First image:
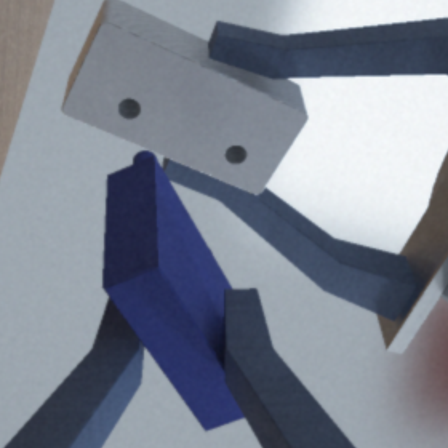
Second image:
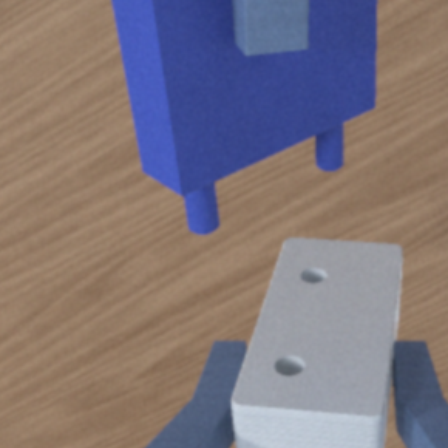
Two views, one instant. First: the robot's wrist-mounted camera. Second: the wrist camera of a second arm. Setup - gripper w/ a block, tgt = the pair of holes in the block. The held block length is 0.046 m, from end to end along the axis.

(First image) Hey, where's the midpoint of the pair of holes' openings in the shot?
(183, 132)
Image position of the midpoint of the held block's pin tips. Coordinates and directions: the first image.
(174, 208)
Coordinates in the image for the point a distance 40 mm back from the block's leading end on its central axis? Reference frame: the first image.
(182, 333)
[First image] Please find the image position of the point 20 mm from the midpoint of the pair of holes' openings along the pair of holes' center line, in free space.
(184, 175)
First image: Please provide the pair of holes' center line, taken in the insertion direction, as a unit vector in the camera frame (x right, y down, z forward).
[-0.04, -0.58, 0.81]
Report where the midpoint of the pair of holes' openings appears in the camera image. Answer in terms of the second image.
(302, 317)
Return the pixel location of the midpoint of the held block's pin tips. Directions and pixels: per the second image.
(270, 195)
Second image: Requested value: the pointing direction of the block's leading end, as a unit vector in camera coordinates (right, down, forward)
[0.01, 0.78, 0.62]
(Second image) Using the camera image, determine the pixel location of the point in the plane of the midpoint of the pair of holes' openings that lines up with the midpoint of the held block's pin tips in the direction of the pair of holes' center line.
(277, 315)
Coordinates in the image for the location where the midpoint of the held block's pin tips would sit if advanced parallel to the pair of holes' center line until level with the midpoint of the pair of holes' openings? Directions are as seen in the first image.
(174, 148)
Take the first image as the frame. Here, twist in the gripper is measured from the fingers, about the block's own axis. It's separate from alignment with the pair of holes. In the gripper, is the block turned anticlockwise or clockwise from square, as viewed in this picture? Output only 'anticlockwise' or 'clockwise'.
anticlockwise
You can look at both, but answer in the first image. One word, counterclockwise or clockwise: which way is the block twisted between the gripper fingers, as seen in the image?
counterclockwise
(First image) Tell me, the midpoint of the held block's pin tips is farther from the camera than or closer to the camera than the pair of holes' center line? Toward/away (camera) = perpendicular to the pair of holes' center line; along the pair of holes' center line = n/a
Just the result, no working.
Farther
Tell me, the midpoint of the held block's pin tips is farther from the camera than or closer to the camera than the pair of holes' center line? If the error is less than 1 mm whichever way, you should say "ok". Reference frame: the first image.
Farther
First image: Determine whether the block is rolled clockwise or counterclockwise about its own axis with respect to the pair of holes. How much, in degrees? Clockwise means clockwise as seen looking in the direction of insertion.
Clockwise, 39°
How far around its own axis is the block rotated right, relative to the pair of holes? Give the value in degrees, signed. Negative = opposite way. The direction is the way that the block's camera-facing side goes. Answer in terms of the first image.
39
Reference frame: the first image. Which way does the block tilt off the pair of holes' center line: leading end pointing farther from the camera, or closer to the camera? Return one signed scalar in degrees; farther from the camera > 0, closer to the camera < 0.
-1
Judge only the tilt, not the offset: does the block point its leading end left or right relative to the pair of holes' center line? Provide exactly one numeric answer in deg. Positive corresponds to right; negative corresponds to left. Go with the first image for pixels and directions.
-2
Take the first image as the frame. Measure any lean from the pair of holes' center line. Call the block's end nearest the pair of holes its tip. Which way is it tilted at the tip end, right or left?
left
